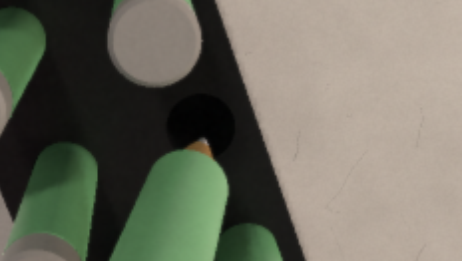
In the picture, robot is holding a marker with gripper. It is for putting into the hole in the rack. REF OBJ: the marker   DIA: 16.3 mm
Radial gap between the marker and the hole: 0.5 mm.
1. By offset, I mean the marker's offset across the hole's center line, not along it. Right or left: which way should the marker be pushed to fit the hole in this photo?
It should be pushed to the right.
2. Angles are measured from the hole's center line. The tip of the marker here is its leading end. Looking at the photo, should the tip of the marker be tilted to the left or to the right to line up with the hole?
To the left.
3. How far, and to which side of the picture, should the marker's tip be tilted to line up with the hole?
9° to the left
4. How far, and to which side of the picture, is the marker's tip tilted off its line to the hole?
9° to the right
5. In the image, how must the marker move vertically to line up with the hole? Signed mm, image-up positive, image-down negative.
-2.4 mm
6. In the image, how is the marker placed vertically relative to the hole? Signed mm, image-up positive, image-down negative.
+2.4 mm
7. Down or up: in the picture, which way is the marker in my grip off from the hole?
up
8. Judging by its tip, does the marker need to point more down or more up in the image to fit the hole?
down
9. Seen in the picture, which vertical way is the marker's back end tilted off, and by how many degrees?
Down, 2°
